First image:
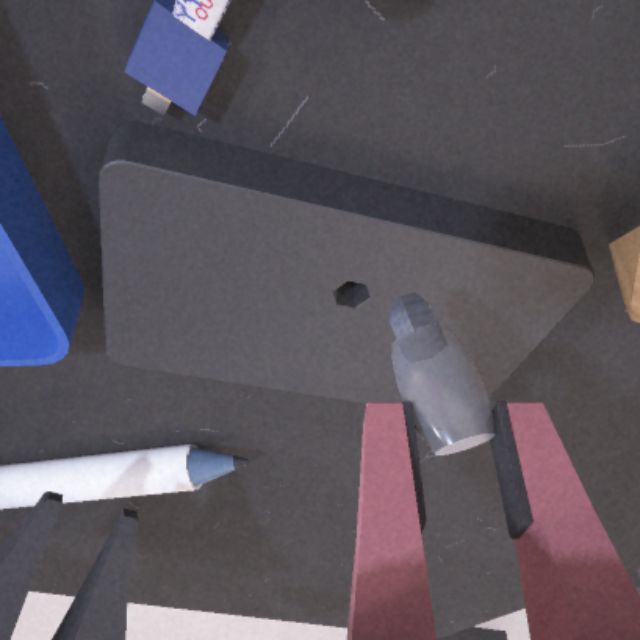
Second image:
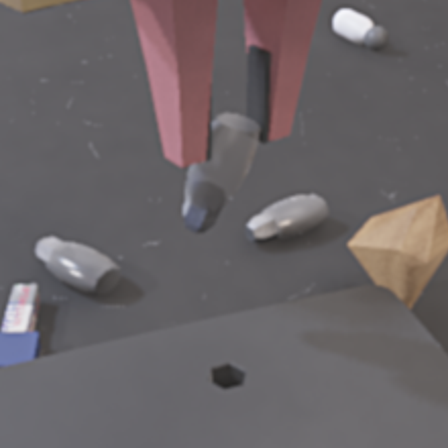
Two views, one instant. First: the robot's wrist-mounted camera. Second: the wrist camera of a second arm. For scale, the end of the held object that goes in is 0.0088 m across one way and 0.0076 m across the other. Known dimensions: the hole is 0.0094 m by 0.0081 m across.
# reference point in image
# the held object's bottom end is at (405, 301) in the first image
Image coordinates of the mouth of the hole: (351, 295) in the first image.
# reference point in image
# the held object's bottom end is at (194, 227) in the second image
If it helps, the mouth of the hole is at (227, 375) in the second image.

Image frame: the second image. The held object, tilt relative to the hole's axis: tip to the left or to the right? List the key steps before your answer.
Tip at (194, 227)
20 mm back along its center line: (223, 158)
If it were straight, that would be at (193, 153)
The difference has a component of 30.4 px to the right
At about 4.41 px/mm, that's 30.4 / 4.41 = 6.9 mm
Its back end leans asin(6.9 / 20) = 20° that way, so its tip points to the left
So: left

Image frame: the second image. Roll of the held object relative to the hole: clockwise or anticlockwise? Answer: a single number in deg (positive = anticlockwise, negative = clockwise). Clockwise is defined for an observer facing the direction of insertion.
15

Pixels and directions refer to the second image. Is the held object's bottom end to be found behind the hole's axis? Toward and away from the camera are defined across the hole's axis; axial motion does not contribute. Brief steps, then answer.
The second image: tip at (194, 227), hole at (227, 375)
The first image: tip at (405, 301), hole at (351, 295)
Let g be the gap along the axis, d the offset away from the second image's camera, and s the offset to the right in the second image
s ≈ -8.3 mm
In the second image it looks 35.6 mm out along the axis: 0.75 g + 0.67 d + 0.02 s = 35.6
In the first image it looks 2.0 mm out along the axis: 0.7 g - 0.53 d + 0.48 s = 2.0
Solving: g = 26.5 mm, d = 23.7 mm
So: yes
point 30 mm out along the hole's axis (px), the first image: (357, 393)
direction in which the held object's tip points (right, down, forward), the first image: [-0.28, -0.90, 0.33]
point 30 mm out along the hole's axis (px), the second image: (230, 271)
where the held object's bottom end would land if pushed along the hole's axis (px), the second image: (194, 313)
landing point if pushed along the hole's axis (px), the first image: (393, 211)
